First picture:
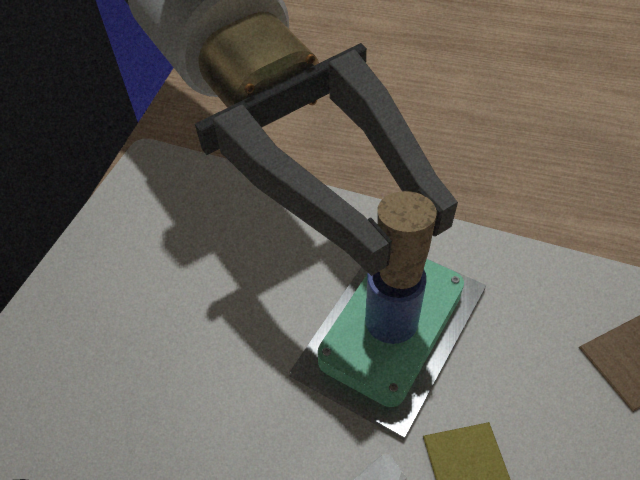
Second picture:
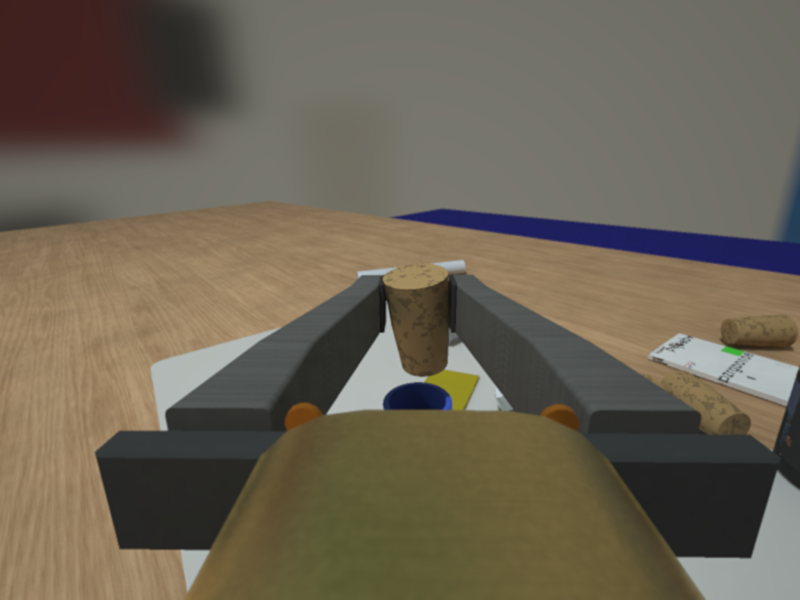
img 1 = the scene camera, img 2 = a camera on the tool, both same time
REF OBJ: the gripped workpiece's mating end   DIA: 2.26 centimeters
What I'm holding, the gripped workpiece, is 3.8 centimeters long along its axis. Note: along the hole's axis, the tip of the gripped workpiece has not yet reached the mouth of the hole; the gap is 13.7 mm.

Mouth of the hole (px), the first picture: (397, 276)
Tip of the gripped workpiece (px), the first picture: (400, 272)
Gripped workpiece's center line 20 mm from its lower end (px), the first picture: (403, 242)
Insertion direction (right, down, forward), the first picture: [0.03, 0.59, 0.80]
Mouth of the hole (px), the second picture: (417, 400)
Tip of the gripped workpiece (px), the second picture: (424, 362)
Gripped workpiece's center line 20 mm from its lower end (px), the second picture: (420, 319)
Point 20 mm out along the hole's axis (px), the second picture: (415, 356)
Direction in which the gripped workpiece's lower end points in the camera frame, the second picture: [0.12, 0.90, 0.41]
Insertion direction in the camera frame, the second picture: [0.05, 0.94, 0.33]
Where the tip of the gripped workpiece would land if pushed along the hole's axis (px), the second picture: (425, 391)
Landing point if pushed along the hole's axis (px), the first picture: (398, 289)
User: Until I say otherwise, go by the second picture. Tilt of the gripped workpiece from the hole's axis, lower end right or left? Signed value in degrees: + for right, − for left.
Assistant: 3.7
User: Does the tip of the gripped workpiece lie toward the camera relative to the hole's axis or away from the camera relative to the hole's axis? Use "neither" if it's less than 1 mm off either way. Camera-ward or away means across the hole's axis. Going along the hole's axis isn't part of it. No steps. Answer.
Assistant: Away
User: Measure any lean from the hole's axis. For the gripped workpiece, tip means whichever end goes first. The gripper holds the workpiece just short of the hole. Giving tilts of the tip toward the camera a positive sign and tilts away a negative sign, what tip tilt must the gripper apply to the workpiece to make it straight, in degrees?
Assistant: +5.4°
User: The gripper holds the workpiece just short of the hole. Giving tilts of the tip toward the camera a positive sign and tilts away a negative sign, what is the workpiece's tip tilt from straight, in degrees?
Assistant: -5.4°
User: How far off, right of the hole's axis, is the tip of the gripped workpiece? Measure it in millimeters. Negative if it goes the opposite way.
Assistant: 4
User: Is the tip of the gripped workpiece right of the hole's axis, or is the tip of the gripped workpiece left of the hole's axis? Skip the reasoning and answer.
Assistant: Right
